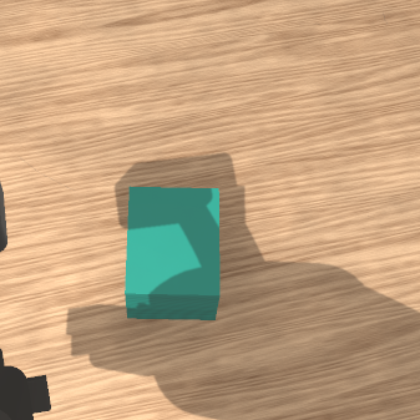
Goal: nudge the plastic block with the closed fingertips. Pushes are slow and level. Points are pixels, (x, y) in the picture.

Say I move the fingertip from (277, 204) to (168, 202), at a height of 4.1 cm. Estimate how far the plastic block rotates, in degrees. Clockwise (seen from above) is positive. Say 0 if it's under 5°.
-40
